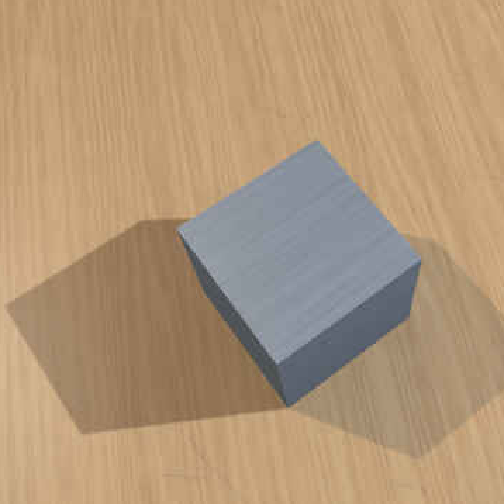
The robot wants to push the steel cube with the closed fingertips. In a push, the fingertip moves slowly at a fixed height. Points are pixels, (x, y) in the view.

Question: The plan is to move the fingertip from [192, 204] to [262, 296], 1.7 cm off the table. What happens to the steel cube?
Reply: It slides, and turns counterclockwise by about 20° (seen from above).

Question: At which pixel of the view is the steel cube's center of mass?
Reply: [302, 276]

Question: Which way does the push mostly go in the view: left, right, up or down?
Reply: down
